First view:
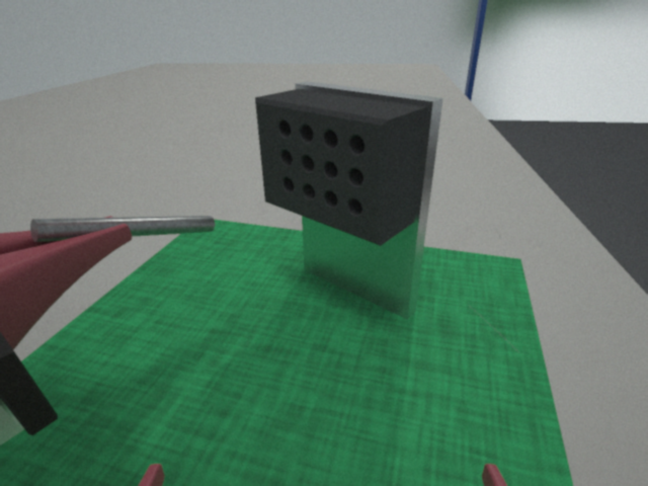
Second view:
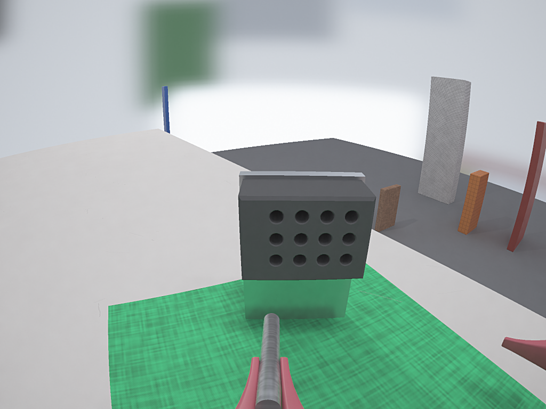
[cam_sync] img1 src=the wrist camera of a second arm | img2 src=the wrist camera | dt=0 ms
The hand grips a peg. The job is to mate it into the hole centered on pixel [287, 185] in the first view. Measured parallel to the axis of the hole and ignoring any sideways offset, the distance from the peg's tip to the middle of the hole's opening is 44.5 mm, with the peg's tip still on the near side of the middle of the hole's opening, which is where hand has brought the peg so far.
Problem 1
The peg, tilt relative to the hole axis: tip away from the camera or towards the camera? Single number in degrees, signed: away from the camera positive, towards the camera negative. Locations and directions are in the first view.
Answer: +9
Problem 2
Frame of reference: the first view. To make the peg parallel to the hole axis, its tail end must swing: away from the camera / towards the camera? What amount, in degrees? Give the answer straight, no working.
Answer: 9° away
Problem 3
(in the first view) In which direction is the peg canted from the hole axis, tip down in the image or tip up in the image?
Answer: Down
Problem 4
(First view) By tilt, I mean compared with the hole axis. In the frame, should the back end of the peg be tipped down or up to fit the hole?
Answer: down
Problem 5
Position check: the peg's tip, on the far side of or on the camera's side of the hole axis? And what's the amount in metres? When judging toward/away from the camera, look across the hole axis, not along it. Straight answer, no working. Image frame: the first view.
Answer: 0.0043 m to the far side
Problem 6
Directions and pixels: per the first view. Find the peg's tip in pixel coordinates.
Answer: (209, 223)
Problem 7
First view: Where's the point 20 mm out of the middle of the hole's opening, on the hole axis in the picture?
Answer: (256, 198)
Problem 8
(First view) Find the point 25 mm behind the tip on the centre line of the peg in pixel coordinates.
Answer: (153, 226)
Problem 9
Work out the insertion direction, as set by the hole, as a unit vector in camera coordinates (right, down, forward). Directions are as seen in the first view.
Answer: [0.64, -0.39, 0.65]
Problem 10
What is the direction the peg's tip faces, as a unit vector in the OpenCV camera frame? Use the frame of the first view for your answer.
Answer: [0.63, -0.08, 0.78]
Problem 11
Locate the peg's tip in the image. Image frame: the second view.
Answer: (271, 320)
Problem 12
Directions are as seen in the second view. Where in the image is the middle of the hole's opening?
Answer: (275, 260)
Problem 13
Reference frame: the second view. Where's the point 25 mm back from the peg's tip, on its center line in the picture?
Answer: (270, 346)
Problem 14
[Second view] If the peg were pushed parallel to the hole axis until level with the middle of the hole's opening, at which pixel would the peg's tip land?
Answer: (271, 266)
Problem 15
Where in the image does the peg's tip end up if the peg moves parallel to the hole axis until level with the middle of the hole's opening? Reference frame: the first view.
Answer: (284, 192)
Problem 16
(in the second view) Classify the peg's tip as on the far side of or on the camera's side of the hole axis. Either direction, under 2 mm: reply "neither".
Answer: Far side
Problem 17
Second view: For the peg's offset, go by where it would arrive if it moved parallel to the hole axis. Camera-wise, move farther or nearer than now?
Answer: Nearer
